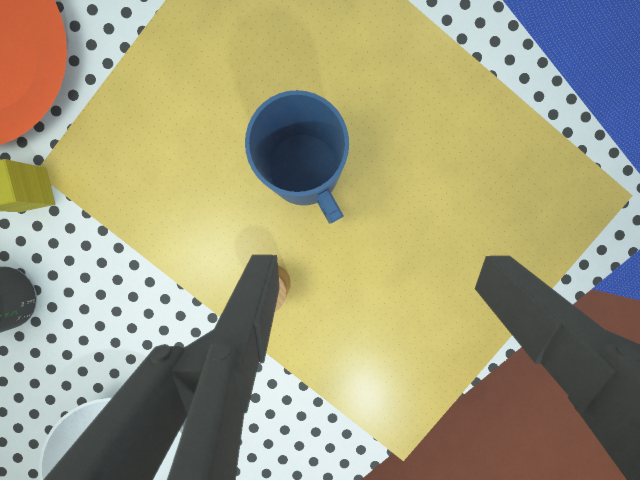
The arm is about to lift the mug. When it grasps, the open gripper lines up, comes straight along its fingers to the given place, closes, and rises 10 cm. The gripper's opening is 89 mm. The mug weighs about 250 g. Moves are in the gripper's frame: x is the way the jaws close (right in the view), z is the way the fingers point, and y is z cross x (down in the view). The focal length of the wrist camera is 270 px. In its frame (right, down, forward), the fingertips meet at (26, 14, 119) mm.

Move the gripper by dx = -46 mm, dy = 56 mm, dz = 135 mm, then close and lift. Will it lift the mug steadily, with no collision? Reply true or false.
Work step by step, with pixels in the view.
Open fingertips: (253, 240) and (344, 240)
Their height above the table: 54 mm
Way in: clear.
Between the pads: nothing. They close 11 mm to the side of it.
Answer: false

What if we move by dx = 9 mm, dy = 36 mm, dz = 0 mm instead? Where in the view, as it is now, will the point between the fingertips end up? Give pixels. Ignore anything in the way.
(388, 331)

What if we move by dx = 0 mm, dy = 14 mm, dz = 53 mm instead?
(360, 242)
